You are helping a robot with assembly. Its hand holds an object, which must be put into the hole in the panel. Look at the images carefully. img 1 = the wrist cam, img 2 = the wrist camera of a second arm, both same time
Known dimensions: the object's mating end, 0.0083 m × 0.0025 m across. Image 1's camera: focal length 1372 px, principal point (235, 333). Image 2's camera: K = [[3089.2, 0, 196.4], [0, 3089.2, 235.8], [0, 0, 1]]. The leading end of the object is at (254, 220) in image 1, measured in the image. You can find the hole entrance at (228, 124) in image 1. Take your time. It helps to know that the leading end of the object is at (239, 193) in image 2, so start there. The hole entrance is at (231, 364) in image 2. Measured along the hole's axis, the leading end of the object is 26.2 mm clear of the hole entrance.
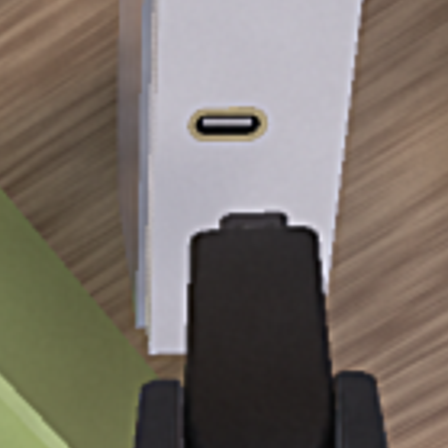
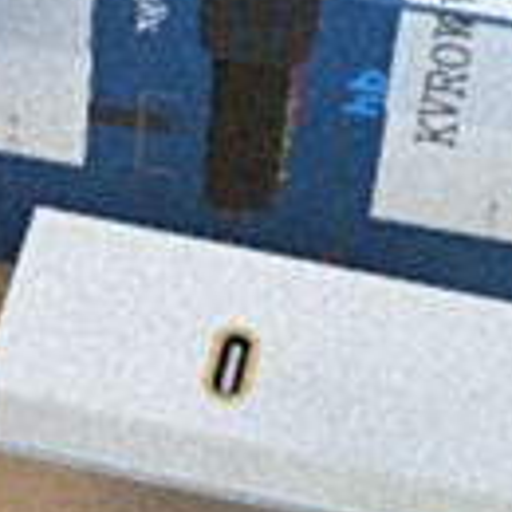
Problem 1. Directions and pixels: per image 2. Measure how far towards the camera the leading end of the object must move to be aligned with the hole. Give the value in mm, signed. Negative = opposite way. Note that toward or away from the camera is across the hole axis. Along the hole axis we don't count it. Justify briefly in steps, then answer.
Image 2: tip at (239, 193), hole at (231, 364)
Image 1: tip at (254, 220), hole at (228, 124)
Let g be the gap along the axis, d the offset away from image 2's camera, and s the offset to the right in image 2
s ≈ -1.5 mm
In image 2 it looks 16.9 mm out along the axis: 0.66 g + 0.75 d = 16.9
In image 1 it looks -0.2 mm across the axis (right is positive): 0.98 d - 0.2 s = -0.2
Solving: g = 26.2 mm, d = -0.5 mm
So: -0.5
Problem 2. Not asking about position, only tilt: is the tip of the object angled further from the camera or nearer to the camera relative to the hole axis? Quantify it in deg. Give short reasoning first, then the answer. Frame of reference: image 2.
Tip at (239, 193)
10 mm back along its center line: (245, 132)
If it were straight, that would be at (248, 122)
The difference has a component of 10.0 px nearer to the camera
At about 7.24 px/mm, that's 10.0 / 7.24 = 1.4 mm
Its rear end leans asin(1.4 / 10) = 8° that way, so its tip points further from the camera
So: further, 8 degrees
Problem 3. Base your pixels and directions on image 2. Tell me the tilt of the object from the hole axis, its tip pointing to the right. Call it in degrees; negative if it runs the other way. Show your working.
Tip at (239, 193)
10 mm back along its center line: (245, 132)
If it were straight, that would be at (248, 122)
The difference has a component of 1.2 px to the left
At about 10.33 px/mm, that's 1.2 / 10.33 = 0.1 mm
Its rear end leans asin(0.1 / 10) = 1° that way, so its tip points to the right
So: 1
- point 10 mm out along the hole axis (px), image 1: (238, 161)
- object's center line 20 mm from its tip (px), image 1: (256, 319)
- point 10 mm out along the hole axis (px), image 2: (240, 301)
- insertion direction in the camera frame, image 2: [-0.08, 0.68, 0.73]
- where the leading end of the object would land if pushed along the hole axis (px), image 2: (217, 365)
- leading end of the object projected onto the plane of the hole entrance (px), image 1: (224, 115)
